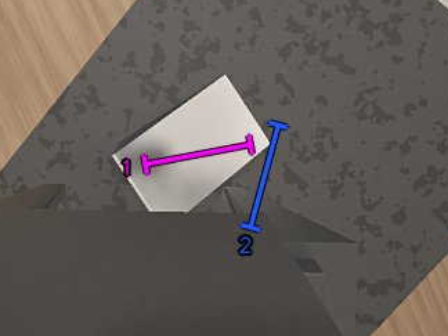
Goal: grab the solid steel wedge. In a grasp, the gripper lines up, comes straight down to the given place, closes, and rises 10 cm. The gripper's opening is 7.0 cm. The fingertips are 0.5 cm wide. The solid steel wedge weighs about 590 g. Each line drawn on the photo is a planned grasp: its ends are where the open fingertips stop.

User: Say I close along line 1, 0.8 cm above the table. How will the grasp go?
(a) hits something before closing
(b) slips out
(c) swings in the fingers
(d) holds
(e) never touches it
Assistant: a
